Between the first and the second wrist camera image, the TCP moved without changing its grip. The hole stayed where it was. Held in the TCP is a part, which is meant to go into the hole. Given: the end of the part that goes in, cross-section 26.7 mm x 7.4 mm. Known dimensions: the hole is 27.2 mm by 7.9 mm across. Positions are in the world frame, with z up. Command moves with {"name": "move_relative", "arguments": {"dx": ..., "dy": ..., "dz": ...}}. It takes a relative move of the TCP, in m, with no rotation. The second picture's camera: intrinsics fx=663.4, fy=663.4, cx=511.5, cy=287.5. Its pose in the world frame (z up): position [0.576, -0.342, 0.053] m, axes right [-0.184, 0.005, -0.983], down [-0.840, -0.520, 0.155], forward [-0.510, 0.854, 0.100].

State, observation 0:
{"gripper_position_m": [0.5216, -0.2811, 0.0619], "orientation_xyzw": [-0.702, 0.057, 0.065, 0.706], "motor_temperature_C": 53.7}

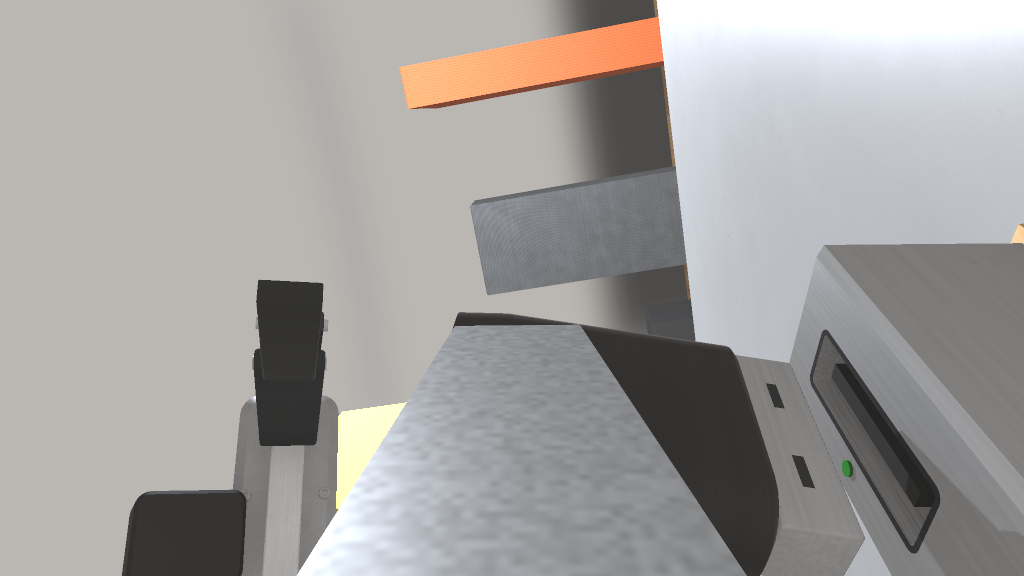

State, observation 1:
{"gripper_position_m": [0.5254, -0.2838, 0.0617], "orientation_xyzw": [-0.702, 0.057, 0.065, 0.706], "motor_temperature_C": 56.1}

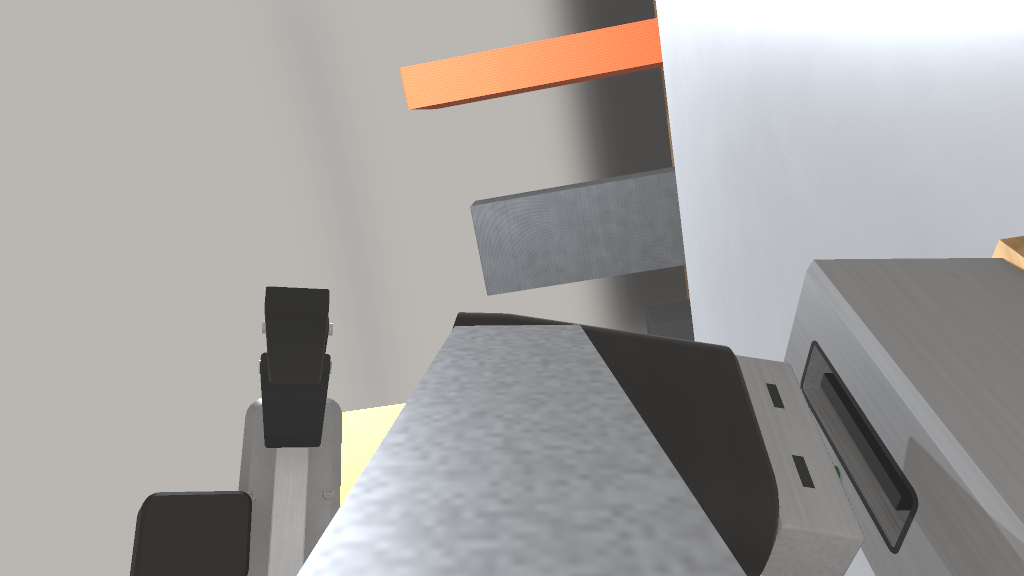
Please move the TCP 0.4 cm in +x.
{"name": "move_relative", "arguments": {"dx": 0.0040, "dy": 0.0000, "dz": 0.0000}}

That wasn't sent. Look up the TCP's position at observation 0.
[0.5216, -0.2811, 0.0619]
